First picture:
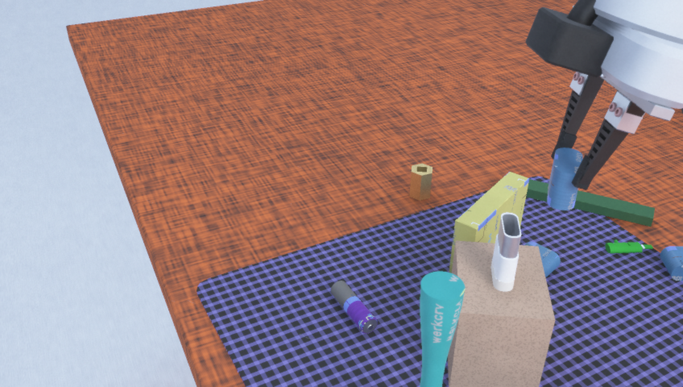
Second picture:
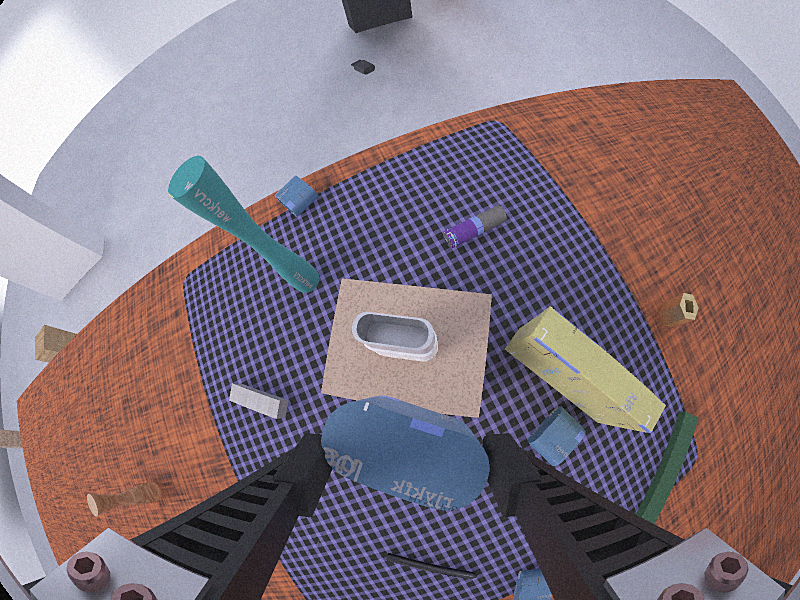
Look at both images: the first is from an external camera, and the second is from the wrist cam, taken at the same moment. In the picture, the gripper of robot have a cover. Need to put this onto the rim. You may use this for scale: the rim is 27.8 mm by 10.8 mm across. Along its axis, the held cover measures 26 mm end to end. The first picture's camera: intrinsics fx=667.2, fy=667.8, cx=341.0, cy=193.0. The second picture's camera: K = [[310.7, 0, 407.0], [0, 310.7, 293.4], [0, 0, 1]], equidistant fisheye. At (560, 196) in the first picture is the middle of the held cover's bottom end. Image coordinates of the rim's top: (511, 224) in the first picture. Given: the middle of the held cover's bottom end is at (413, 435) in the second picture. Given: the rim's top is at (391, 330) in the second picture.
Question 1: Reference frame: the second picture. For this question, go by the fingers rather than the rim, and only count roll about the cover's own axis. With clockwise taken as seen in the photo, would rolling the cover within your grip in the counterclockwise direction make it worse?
No

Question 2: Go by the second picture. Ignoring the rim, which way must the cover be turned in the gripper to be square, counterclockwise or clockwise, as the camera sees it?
It must be turned counterclockwise in the gripper.

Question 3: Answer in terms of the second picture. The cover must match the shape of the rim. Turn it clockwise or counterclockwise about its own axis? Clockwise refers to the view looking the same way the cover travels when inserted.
Counterclockwise

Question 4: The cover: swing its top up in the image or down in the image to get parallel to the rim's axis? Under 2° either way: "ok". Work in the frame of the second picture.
ok

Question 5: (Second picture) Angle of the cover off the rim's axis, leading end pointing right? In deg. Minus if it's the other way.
-1

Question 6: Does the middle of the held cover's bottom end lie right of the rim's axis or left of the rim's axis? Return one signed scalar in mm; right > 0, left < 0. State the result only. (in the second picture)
8.5

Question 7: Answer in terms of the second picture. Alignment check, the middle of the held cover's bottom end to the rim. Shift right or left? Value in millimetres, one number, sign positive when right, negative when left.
-8.5

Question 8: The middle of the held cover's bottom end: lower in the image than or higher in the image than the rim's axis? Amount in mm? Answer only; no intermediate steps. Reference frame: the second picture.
Lower, 31.9 mm

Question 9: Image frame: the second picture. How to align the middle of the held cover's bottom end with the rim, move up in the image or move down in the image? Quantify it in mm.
Up, 31.9 mm
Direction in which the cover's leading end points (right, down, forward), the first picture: [-0.01, 0.85, 0.53]
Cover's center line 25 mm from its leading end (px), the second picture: (404, 457)
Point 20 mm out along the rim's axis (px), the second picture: (380, 318)
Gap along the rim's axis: 15.7 mm
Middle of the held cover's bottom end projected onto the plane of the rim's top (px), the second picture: (417, 427)
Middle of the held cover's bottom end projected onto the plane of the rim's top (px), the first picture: (556, 216)
